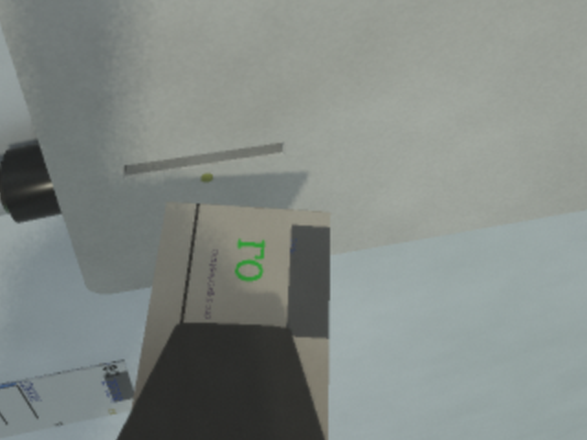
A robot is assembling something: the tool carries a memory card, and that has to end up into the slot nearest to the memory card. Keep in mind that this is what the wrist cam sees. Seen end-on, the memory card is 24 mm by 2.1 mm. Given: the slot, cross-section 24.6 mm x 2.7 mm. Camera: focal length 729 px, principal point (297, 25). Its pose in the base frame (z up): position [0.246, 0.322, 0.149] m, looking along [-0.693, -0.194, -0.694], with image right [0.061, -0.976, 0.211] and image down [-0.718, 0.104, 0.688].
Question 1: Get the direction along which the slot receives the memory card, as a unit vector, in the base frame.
[0.00, 0.00, -1.00]
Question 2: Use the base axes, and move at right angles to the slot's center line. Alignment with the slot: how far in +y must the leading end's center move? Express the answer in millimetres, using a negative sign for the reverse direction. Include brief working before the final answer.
Move right ≈ -5.1 mm, along [0.09, -1.00, 0.00]
Move away from the camera ≈ -0.1 mm, along [-1.00, -0.09, 0.00]
y: -5.1 × -1.0 + -0.1 × -0.09 = 5.1 mm
Answer: 5.1
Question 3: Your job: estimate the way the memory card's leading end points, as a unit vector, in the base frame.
[0.10, -0.24, -0.96]
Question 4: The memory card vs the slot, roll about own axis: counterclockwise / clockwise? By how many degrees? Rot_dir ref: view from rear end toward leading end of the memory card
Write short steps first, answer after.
Across its leading end, its midline runs from (167, 204) to (330, 214)
Matched to the slot, that would run from (167, 204) to (330, 214)
So it's rolled about 0°
Answer: 0°
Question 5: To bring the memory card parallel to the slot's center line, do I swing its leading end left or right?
left
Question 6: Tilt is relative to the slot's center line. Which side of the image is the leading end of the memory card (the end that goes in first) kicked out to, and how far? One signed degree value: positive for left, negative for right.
-15°
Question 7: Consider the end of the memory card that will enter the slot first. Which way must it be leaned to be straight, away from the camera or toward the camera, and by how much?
Away from the camera, 5°
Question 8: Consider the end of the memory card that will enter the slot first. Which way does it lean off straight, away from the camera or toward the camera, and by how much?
Toward the camera, 5°
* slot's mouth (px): (205, 160)
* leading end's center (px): (248, 209)
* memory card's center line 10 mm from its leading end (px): (242, 276)
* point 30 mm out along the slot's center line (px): (235, 352)
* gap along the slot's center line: 10.0 mm
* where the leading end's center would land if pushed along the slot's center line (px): (238, 154)
